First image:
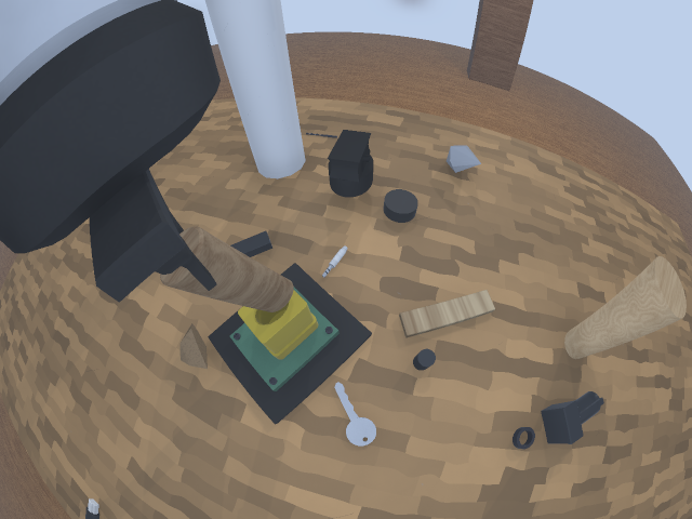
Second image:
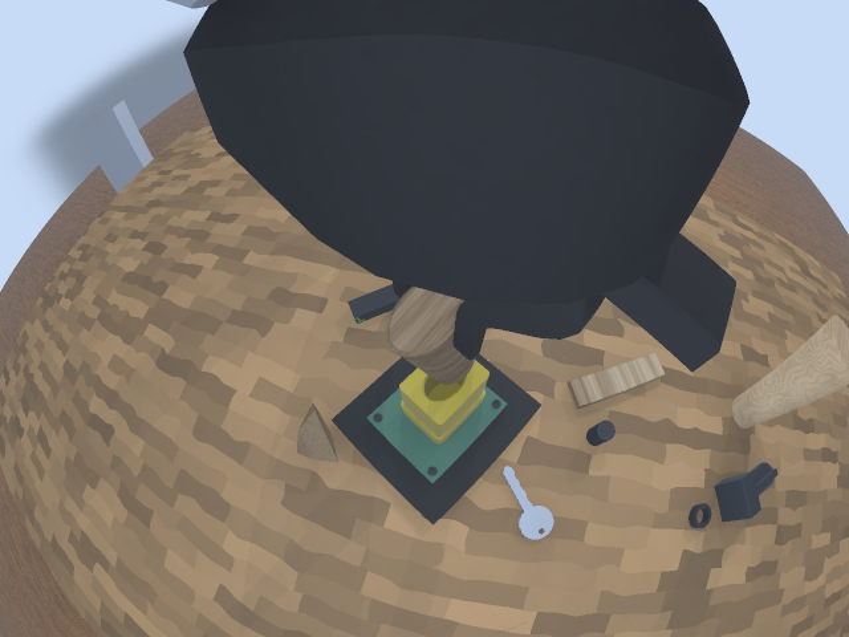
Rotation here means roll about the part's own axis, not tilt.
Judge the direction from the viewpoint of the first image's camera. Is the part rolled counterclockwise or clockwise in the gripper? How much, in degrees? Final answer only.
2 degrees counterclockwise

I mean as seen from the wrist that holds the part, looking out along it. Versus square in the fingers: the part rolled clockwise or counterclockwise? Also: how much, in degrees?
2 degrees counterclockwise

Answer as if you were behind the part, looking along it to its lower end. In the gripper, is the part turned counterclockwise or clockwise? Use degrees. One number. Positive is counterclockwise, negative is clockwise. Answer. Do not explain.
2

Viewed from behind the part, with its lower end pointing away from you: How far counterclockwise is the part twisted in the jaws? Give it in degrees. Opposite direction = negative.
2
